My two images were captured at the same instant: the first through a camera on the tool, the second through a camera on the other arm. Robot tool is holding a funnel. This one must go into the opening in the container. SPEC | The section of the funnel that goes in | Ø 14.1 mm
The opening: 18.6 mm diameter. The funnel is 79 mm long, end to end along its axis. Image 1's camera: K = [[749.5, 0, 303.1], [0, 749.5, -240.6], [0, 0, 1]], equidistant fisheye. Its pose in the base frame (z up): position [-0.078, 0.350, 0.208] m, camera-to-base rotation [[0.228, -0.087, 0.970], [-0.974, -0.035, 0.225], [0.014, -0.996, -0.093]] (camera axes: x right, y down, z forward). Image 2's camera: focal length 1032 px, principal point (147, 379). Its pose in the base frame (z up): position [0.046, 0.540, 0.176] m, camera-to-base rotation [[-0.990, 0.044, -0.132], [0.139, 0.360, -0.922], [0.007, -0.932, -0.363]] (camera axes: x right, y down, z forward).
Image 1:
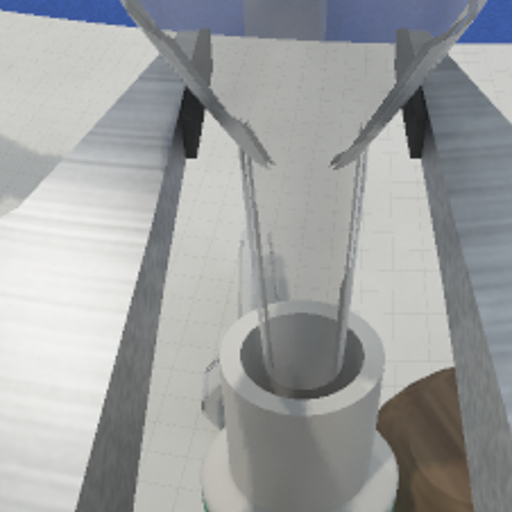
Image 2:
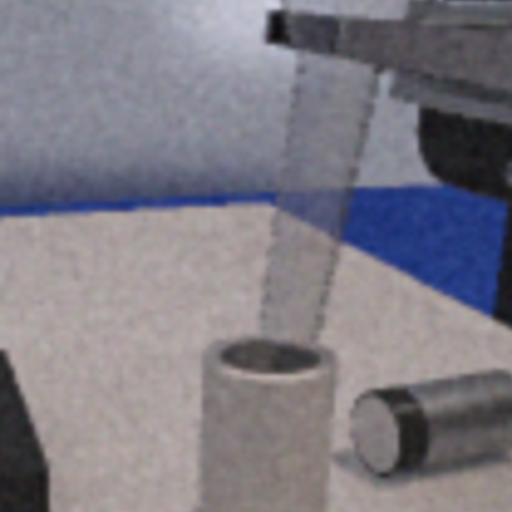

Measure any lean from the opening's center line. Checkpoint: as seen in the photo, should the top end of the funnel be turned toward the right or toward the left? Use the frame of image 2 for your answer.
left
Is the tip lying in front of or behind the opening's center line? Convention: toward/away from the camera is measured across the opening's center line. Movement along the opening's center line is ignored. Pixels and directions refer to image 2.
behind
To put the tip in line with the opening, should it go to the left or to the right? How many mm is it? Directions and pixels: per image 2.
3 mm left
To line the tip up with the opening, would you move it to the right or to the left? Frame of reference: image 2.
left
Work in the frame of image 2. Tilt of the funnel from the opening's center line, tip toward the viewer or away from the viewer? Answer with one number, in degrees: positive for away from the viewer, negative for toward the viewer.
-3
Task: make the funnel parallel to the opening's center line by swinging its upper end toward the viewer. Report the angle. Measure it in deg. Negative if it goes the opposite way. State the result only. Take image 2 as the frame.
3
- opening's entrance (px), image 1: (302, 354)
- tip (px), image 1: (303, 358)
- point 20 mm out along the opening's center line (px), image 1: (304, 267)
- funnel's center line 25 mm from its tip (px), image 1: (303, 260)
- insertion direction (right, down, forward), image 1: [-0.01, 1.00, 0.09]
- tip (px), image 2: (286, 338)
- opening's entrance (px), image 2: (269, 356)
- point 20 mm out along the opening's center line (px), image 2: (275, 249)
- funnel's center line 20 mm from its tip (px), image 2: (307, 231)
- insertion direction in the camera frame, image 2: [-0.01, 0.93, 0.36]
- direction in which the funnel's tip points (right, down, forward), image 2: [-0.14, 0.94, 0.33]
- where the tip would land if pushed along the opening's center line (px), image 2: (286, 354)
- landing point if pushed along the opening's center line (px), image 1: (303, 370)
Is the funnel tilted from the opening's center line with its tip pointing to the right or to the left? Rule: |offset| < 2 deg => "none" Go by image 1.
none
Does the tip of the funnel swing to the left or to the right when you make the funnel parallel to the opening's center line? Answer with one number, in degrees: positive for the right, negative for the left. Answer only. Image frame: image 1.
-1
